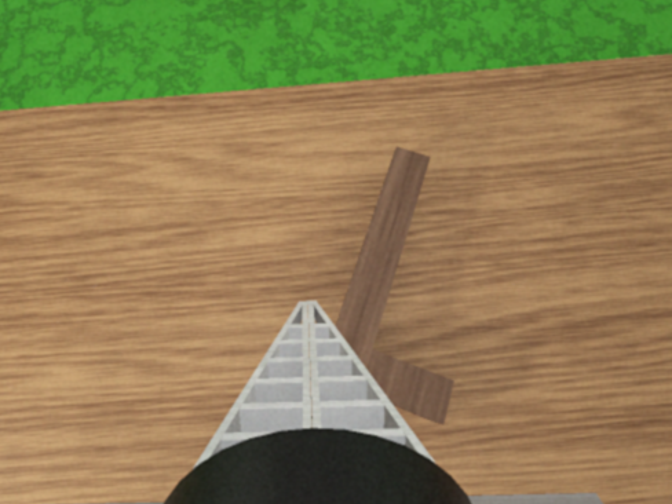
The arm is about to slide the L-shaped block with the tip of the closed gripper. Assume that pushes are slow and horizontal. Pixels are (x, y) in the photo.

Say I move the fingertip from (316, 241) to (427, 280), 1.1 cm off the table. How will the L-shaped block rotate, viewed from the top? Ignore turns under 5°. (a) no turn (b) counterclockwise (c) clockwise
c
